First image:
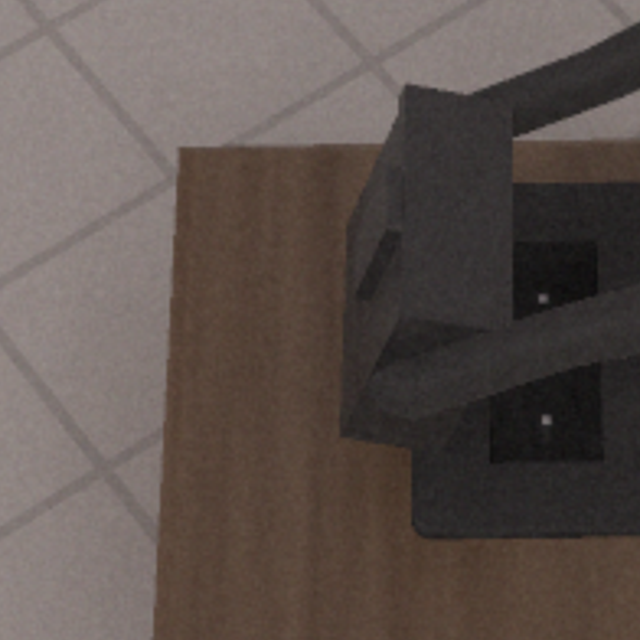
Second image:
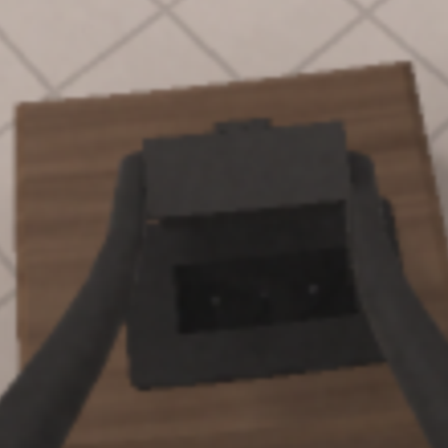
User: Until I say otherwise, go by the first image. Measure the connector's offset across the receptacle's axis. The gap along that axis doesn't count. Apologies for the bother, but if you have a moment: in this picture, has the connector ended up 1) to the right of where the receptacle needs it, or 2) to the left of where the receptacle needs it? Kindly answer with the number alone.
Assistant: 2
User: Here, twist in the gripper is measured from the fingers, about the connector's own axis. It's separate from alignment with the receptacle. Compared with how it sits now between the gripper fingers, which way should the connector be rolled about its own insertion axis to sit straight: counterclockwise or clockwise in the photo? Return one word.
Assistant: clockwise
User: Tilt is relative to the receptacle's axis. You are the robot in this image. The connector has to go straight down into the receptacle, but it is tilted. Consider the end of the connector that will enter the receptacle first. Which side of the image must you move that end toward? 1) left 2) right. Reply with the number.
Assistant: 2
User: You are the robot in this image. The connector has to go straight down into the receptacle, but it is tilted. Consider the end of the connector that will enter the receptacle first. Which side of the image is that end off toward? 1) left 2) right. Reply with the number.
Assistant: 1
